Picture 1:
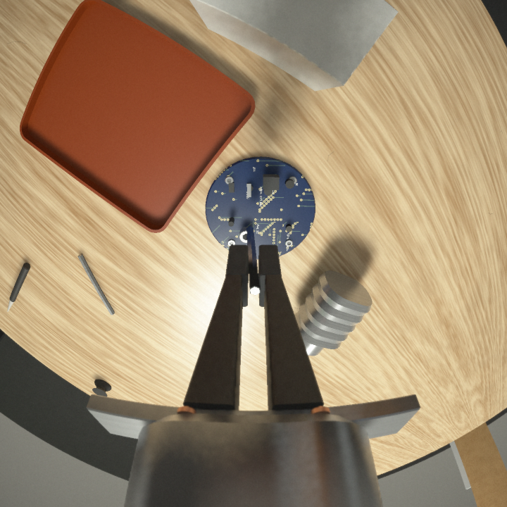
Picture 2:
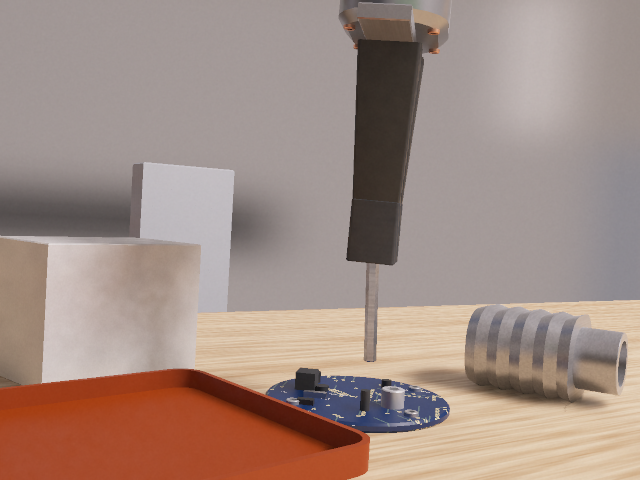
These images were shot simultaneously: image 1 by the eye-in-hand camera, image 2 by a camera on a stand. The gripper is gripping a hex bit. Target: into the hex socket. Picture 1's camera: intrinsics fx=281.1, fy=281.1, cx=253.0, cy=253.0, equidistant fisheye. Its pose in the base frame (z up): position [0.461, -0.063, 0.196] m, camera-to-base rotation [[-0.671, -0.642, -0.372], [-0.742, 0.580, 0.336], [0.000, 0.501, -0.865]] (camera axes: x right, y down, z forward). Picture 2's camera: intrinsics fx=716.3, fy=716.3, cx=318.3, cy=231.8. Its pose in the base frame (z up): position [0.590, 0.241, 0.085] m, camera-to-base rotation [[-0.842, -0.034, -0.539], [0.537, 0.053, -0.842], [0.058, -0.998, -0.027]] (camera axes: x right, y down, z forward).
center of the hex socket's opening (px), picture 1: (246, 237)
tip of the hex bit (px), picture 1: (250, 229)
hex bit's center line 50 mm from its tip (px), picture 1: (253, 267)
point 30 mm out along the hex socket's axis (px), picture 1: (245, 258)
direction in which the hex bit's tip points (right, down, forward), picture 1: [-0.04, -0.47, 0.88]
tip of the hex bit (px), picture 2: (369, 361)
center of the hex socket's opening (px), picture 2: (393, 388)
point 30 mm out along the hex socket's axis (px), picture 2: (397, 319)
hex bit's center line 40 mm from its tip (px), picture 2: (372, 269)
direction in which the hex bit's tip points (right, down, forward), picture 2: [-0.03, 1.00, -0.02]
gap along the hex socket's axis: 10.4 mm
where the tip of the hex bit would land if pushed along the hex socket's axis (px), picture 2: (368, 384)
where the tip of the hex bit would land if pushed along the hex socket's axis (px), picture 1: (250, 223)

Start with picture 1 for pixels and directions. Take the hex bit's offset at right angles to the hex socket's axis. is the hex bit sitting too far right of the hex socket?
yes

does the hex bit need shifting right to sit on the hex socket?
no

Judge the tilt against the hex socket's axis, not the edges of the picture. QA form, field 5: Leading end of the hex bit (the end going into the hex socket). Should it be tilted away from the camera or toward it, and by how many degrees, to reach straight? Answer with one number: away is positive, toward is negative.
-2°

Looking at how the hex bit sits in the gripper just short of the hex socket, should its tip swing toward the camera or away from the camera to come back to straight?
Its tip should swing 2° toward the camera.

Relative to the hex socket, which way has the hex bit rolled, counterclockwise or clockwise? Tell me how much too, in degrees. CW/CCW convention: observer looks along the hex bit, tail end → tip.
Unclear from this view: somewhere between 19 deg clockwise and 13 deg counterclockwise. A closer look or another angle would help.

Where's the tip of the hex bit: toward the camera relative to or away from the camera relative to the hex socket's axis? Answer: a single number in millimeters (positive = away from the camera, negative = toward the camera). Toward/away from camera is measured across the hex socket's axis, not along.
-11.1

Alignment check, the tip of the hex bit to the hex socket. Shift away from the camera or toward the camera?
away

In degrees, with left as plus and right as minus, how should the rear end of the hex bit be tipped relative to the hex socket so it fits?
+2°

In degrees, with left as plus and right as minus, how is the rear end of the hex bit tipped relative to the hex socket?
-2°

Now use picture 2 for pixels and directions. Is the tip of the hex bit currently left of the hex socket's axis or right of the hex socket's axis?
left

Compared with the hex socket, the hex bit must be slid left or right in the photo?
Right
